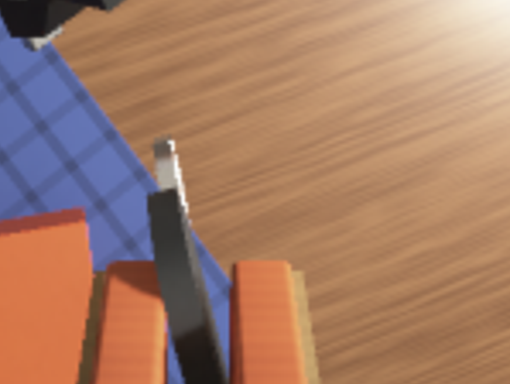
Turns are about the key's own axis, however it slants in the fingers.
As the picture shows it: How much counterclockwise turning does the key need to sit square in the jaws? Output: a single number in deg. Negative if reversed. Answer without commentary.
-14

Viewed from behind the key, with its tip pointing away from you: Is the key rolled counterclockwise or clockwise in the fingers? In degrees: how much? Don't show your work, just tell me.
14° counterclockwise

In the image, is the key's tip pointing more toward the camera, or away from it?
away
